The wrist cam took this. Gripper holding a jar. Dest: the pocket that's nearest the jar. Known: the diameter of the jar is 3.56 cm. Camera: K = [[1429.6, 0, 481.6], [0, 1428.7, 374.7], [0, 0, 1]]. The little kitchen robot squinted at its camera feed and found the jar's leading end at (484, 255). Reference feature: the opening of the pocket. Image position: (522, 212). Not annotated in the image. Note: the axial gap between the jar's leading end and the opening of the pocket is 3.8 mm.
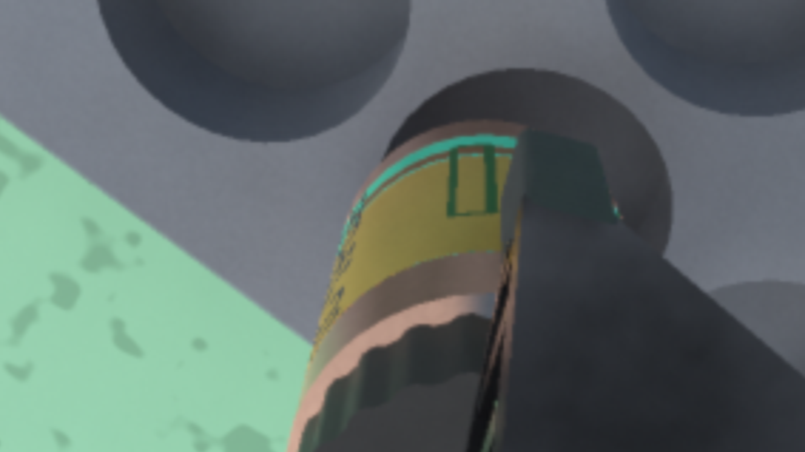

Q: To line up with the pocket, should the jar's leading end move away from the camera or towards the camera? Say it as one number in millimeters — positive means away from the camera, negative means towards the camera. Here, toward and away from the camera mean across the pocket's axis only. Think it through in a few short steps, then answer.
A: Leading end at (484, 255), pocket at (522, 212)
Gap along the axis ≈ 3.8 mm
Pushed straight in, it lands at (486, 241)
Its miss has a component of 34.1 px away from the camera
Scale that way ≈ 7.12 px/mm
Offset = 34.1 / 7.12 = 4.8 mm
Answer: -4.8
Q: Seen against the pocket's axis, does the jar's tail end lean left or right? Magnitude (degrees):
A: 4° right
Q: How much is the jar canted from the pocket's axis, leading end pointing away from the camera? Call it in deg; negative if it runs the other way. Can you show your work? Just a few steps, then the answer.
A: If it were straight, the jar would be seen about 27° from end-on
It's seen about 19° from end-on
Its tail end leans 27 - 19 = 8° towards the camera, so its leading end points away from the camera
Answer: 8
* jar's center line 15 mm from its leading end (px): (485, 297)
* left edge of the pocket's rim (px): (374, 192)
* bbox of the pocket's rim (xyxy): [374, 68, 672, 341]
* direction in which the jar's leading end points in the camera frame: [-0.01, -0.40, 0.91]
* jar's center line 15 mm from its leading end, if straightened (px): (475, 311)
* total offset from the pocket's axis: 6.3 mm
